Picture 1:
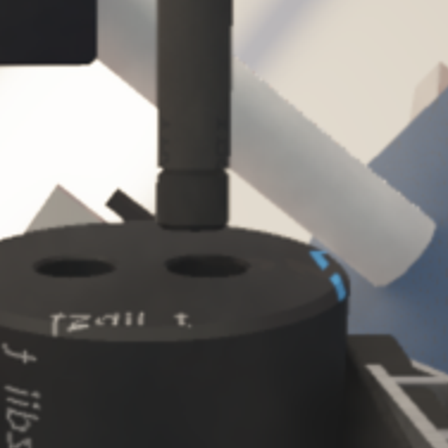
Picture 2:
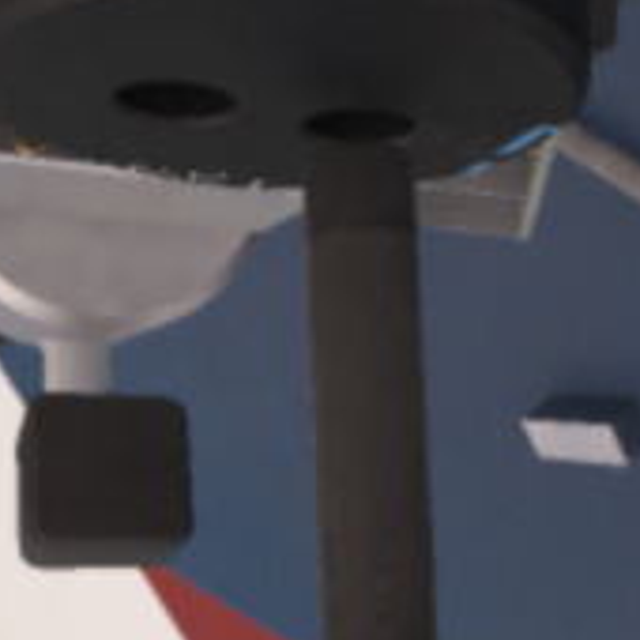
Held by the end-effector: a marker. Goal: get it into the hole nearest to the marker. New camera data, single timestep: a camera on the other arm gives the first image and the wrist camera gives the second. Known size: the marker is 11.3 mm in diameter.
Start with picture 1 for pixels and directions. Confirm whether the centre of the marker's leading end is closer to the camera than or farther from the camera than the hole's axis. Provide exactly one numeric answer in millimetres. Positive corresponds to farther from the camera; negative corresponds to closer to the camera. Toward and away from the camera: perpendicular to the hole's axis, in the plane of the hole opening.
+4.6
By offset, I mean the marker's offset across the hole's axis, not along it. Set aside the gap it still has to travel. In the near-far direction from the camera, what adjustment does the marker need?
Move it nearer the camera.
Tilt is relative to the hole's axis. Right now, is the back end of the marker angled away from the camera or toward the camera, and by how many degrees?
Away from the camera, 7 degrees
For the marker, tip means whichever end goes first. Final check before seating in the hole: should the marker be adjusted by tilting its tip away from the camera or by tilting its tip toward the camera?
It should be adjusted by tilting its tip 7° away from the camera.
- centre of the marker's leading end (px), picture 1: x=192, y=228
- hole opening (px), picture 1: x=206, y=265
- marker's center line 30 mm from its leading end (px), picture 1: x=194, y=28
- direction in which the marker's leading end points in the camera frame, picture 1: [-0.01, 0.99, 0.12]
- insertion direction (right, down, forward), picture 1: [0.00, 0.97, 0.24]
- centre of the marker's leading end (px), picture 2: x=357, y=159
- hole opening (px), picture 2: x=359, y=130
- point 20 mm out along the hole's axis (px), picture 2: x=359, y=321
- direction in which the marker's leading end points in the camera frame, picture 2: [-0.05, -1.00, 0.09]
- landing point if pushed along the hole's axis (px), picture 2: x=358, y=113
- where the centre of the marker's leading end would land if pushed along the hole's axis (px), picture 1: x=191, y=257
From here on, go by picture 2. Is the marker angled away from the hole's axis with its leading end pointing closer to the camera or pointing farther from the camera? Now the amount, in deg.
farther, 6°
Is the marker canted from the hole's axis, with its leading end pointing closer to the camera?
no
